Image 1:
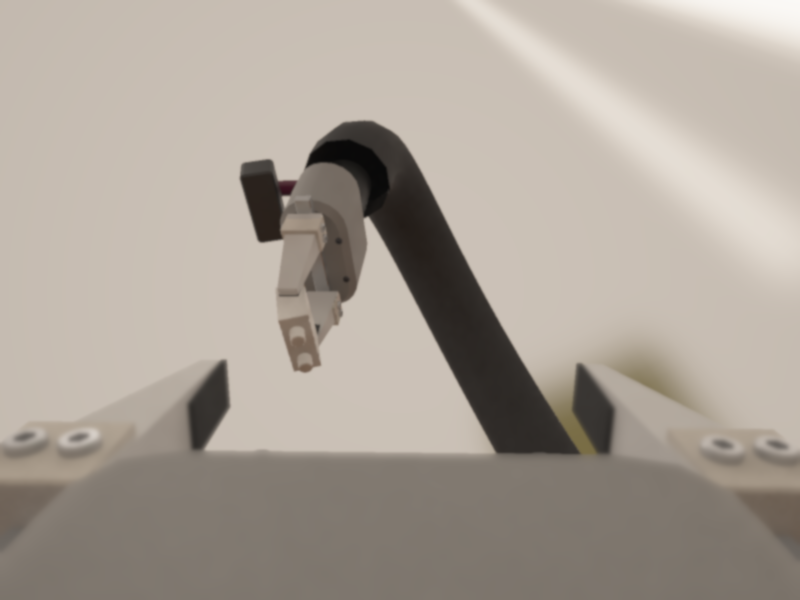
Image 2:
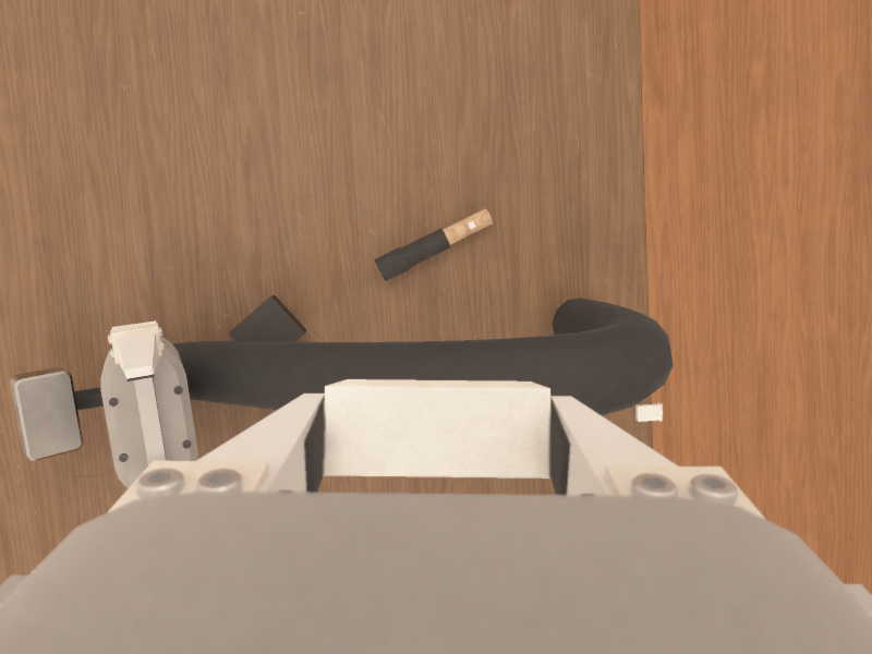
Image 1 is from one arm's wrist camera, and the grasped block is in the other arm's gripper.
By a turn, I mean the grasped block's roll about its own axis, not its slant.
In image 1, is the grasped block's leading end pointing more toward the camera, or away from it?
toward
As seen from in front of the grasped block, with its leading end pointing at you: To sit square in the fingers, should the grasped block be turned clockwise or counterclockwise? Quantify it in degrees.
0°
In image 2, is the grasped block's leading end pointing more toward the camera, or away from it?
away
